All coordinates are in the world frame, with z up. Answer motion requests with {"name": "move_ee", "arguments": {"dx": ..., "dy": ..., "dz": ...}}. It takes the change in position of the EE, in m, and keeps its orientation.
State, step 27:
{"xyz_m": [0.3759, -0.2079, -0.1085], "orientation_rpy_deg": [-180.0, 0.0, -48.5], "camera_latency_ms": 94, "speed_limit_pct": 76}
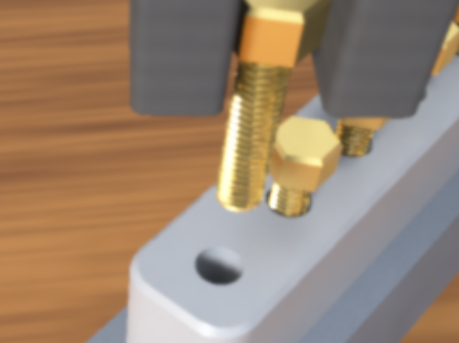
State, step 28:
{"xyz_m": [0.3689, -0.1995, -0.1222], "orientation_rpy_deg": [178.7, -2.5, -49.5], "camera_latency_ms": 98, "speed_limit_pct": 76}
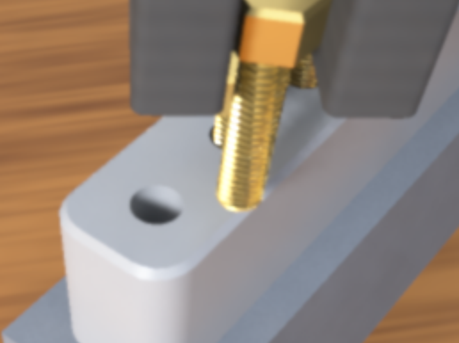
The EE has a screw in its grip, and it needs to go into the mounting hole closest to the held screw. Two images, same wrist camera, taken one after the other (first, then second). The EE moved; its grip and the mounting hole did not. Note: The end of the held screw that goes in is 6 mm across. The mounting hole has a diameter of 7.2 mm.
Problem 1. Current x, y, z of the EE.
[0.3689, -0.1995, -0.1222]

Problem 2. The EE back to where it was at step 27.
{"name": "move_ee", "arguments": {"dx": 0.0070, "dy": -0.0084, "dz": 0.0137}}
